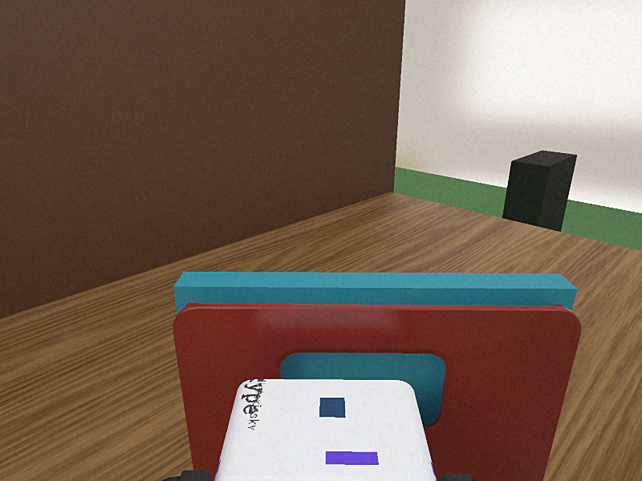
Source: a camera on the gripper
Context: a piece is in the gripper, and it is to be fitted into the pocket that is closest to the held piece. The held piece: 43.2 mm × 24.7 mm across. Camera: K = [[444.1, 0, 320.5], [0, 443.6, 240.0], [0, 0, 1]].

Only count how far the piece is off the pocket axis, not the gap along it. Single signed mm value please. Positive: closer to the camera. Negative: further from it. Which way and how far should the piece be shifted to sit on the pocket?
-3.4

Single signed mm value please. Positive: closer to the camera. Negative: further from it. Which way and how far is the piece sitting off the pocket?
3.4

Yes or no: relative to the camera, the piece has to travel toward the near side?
No

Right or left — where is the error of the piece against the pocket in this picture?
Left

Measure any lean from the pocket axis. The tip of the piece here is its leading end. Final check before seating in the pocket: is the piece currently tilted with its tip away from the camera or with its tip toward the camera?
It is tilted with its tip 2° toward the camera.

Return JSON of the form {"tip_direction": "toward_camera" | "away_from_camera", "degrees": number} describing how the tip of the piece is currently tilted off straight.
{"tip_direction": "toward_camera", "degrees": 2}
